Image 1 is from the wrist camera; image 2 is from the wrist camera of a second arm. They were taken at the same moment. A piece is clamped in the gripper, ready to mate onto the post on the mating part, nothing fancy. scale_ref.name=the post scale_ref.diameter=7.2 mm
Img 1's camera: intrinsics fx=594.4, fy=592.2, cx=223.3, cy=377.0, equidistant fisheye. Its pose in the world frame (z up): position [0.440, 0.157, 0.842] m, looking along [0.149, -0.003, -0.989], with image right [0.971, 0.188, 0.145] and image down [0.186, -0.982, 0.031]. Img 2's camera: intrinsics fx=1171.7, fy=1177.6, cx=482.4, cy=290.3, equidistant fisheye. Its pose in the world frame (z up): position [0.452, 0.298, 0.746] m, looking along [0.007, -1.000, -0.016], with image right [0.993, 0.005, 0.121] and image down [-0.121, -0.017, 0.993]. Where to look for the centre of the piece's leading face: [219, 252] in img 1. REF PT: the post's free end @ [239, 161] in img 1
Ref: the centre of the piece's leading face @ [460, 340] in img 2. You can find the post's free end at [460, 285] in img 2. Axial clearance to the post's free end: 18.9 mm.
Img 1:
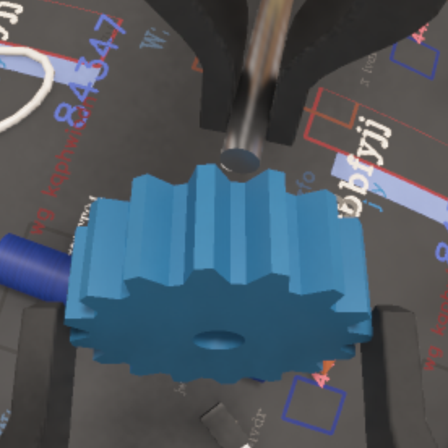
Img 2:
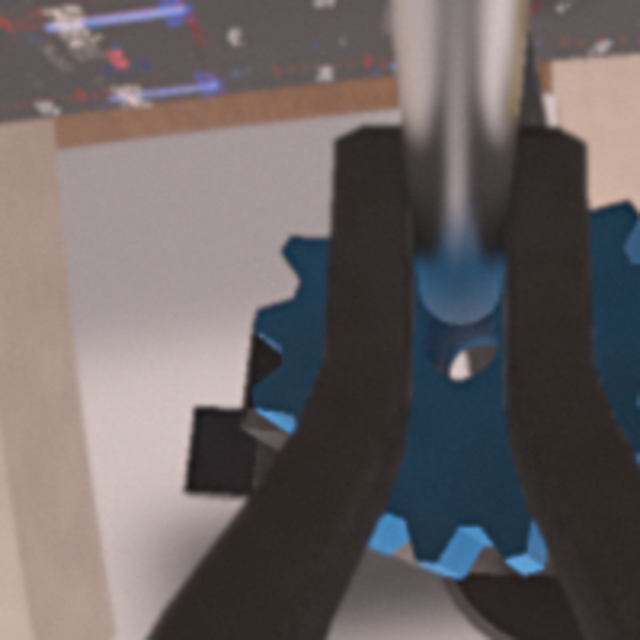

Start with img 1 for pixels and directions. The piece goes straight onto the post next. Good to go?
No. Swing the piece's rear end 10 deg left, pivoting on its leading end. Then guide it straight on.
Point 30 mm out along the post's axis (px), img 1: [206, 313]
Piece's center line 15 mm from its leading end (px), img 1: [218, 338]
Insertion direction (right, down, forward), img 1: [0.18, -0.94, 0.29]
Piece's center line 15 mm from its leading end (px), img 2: [483, 376]
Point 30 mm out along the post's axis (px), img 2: [460, 370]
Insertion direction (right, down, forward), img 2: [0.02, -0.31, -0.95]
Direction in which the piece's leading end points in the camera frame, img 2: [-0.16, -0.32, -0.93]
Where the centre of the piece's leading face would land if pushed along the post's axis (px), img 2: [460, 281]
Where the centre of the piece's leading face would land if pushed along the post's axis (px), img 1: [239, 162]
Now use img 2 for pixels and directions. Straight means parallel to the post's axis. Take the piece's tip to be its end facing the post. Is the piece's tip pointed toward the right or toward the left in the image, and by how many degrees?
Toward the left, 10°
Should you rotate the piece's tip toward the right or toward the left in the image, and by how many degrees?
Toward the right, 10°
